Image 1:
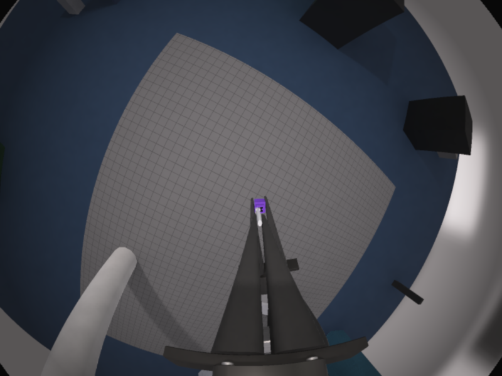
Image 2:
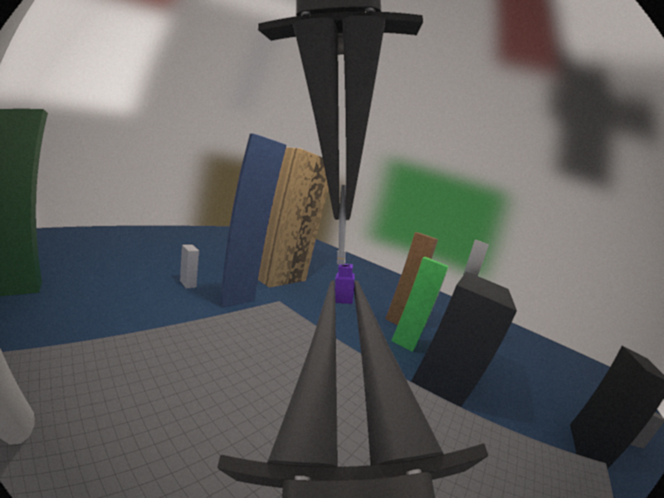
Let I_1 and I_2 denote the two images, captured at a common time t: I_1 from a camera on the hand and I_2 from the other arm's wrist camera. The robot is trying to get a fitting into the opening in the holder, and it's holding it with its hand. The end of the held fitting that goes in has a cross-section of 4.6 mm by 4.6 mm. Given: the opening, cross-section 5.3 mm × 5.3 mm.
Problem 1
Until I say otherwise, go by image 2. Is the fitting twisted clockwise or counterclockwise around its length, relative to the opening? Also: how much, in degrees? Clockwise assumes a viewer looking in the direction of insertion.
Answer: Hard to tell from this view: somewhere between 29 degrees clockwise and 27 degrees counterclockwise. A closer look or another angle would help.

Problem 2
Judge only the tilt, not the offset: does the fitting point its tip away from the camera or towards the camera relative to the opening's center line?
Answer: towards

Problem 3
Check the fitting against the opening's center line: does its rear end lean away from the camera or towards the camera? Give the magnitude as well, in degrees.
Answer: 5 degrees away

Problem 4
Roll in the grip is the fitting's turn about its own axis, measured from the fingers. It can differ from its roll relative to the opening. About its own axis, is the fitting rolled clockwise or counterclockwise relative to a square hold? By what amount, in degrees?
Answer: Unclear from this view: somewhere between 14 degrees clockwise and 42 degrees counterclockwise. I'd look again from closer, or from another side.

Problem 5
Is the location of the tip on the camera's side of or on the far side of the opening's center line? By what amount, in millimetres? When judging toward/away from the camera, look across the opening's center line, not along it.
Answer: 0.0 mm

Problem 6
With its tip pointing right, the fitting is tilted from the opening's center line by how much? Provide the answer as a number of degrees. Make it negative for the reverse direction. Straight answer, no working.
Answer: 0

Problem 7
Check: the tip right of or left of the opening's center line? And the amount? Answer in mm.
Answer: 3.0 mm left
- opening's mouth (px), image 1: (260, 209)
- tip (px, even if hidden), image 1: (257, 209)
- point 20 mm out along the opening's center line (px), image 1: (261, 215)
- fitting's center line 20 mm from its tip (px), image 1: (258, 214)
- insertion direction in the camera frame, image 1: [0.00, -0.21, 0.98]
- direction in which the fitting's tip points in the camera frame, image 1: [0.01, -0.13, 0.99]
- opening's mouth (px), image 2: (345, 265)
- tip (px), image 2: (341, 263)
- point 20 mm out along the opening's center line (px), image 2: (346, 234)
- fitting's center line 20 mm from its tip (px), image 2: (342, 232)
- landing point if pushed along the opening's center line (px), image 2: (341, 265)
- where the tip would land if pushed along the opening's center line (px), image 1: (257, 209)
